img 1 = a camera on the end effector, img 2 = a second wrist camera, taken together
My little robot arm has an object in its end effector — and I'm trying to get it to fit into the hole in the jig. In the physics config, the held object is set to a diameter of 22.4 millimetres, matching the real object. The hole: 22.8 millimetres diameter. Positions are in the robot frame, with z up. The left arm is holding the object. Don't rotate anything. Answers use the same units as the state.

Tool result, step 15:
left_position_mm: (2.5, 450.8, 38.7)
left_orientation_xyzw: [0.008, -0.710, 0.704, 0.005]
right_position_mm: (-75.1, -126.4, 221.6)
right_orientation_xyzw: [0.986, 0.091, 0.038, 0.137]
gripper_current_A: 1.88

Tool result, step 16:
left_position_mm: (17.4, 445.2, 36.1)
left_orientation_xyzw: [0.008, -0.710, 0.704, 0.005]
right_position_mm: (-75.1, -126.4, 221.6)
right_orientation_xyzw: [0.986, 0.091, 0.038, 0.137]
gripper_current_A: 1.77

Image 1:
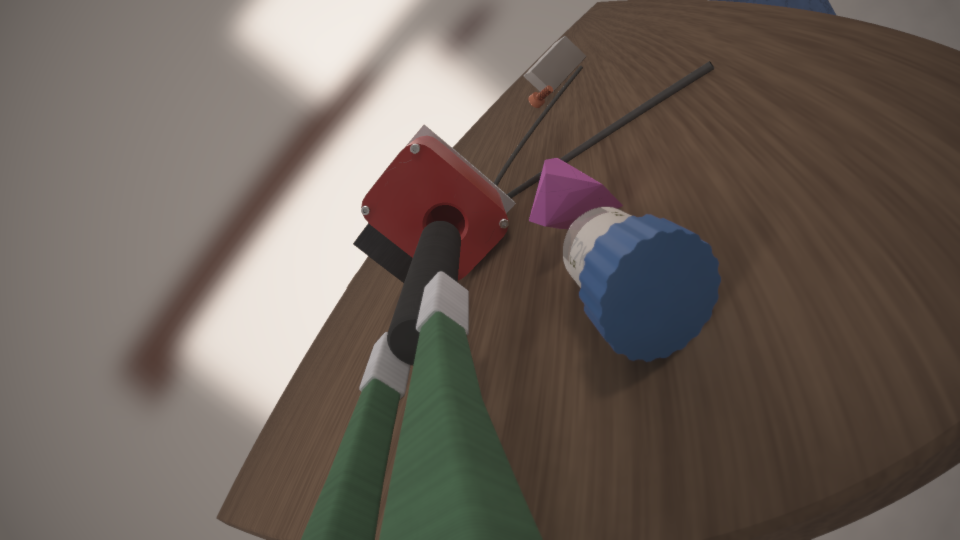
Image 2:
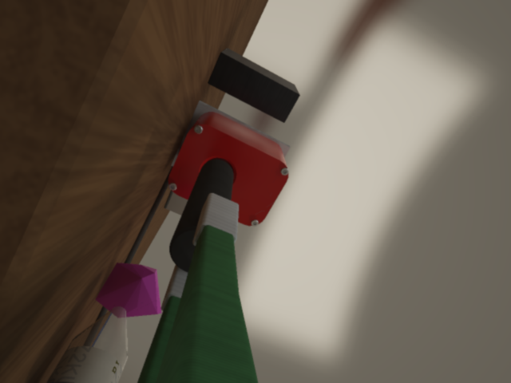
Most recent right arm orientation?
[0.986, 0.091, 0.038, 0.137]

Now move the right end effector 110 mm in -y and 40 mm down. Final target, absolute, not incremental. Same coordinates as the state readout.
(-75.1, -236.4, 181.6)
